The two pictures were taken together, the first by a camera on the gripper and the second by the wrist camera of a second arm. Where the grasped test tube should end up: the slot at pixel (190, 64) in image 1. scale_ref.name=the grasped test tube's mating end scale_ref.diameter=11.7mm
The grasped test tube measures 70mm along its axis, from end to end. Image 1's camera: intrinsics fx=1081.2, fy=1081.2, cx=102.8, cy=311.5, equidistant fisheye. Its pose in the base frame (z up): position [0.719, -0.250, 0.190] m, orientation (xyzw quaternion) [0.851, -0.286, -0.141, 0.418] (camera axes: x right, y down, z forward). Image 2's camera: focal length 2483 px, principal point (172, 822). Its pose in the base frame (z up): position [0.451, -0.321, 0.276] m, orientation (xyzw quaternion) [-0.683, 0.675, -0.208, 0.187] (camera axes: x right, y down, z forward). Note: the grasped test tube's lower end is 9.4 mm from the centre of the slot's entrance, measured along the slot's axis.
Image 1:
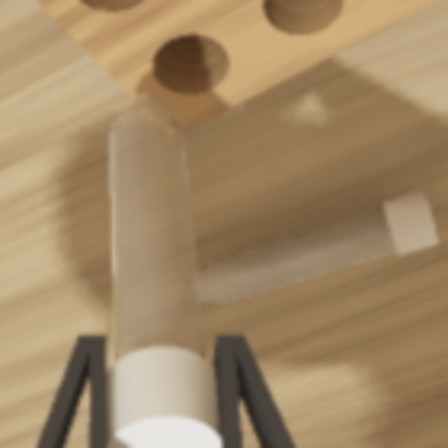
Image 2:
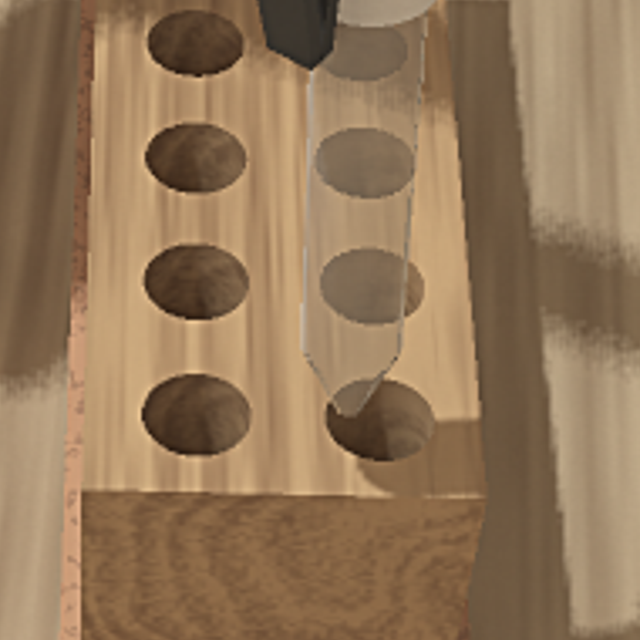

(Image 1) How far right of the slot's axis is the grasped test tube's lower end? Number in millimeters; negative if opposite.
-8.3
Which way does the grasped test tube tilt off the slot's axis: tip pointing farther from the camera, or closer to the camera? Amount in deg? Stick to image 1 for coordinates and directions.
Farther, 4.1°
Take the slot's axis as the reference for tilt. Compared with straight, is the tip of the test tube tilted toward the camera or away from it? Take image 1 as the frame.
The tip is tilted 4.1° away from the camera.
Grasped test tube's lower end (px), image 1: (144, 100)
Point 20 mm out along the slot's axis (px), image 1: (197, 143)
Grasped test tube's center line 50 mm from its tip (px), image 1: (157, 326)
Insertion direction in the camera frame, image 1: [0.00, -0.79, 0.61]
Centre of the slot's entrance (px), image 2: (379, 419)
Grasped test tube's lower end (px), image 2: (348, 407)
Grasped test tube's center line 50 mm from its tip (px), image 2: (366, 61)
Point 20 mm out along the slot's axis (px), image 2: (397, 304)
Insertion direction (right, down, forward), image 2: [-0.03, 0.54, 0.84]
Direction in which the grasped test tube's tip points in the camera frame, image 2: [0.02, 0.58, 0.82]
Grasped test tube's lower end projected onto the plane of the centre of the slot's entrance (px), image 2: (341, 459)
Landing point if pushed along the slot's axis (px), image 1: (142, 64)
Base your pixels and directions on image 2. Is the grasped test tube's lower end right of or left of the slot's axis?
Left
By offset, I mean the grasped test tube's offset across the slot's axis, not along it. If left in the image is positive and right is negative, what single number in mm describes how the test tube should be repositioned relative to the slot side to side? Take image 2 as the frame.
-4.0 mm
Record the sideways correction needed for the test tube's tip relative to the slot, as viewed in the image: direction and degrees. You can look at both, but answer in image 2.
Left, 3.4°
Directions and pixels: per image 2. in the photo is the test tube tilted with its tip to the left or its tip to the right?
right
